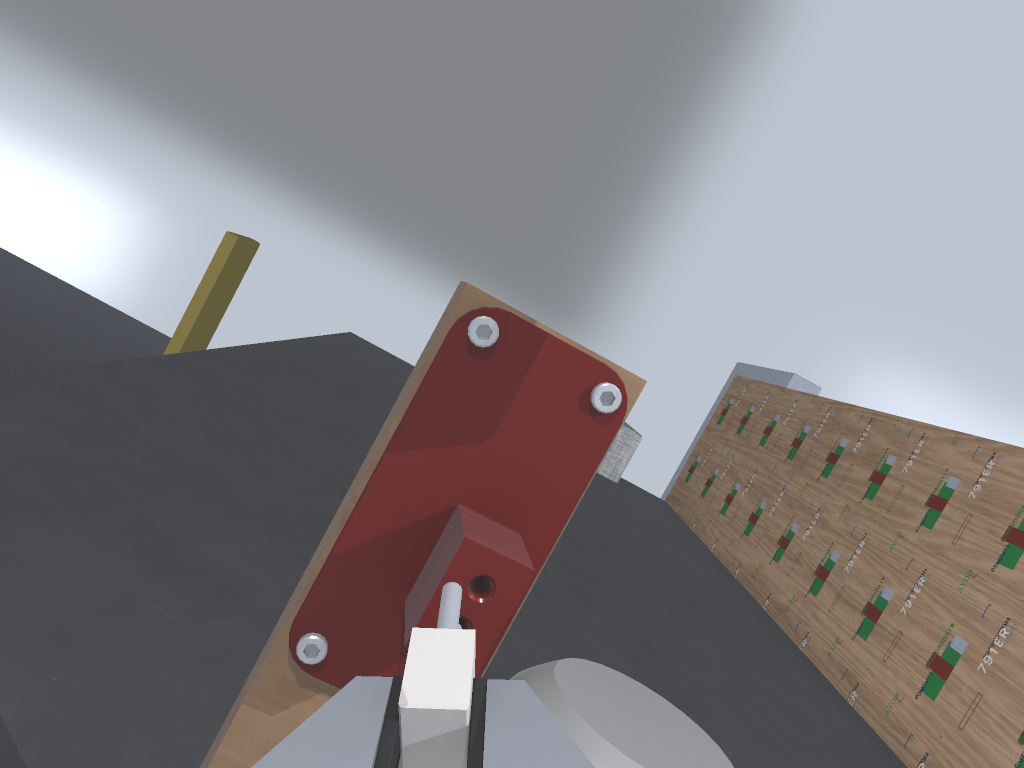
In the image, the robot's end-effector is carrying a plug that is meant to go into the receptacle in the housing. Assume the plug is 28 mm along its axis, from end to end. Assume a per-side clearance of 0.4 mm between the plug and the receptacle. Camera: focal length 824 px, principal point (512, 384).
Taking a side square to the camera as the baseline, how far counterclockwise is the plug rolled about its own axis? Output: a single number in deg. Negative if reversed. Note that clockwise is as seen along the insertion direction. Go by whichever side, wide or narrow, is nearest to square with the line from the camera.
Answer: 6
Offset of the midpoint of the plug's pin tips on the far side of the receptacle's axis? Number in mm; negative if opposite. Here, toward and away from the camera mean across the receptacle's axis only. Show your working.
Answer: Leading end at (452, 609), receptacle at (470, 608)
Gap along the axis ≈ 3.7 mm
Pushed straight in, it lands at (451, 600)
Its miss has a component of 11.5 px to the near side
Scale that way ≈ 5.68 px/mm
Offset = 11.5 / 5.68 = 2.0 mm
So: -2.0
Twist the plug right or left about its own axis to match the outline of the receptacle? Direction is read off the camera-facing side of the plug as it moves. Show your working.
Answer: Across its leading end, its midline runs from (443, 609) to (461, 609)
Matched to the receptacle, that would run from (444, 605) to (460, 613)
So it's rolled about 28° left
So: right
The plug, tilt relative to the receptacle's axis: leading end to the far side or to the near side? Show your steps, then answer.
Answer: Leading end at (452, 609)
20 mm back along its center line: (440, 705)
If it were straight, that would be at (459, 668)
The difference has a component of 36.9 px to the far side
At about 6.71 px/mm, that's 36.9 / 6.71 = 5.5 mm
Its back end leans asin(5.5 / 20) = 16° that way, so its leading end points to the near side
So: near side
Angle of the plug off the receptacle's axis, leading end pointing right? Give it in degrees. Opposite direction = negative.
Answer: 10
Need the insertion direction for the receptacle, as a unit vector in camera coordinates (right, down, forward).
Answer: [-0.12, -0.14, 0.98]
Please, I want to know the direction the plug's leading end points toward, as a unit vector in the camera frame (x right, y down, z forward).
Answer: [0.02, -0.43, 0.90]
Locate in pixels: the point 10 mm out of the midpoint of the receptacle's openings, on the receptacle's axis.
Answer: (474, 635)
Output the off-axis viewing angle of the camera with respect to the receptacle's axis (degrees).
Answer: 24
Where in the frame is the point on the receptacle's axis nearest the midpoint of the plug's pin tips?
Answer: (471, 618)
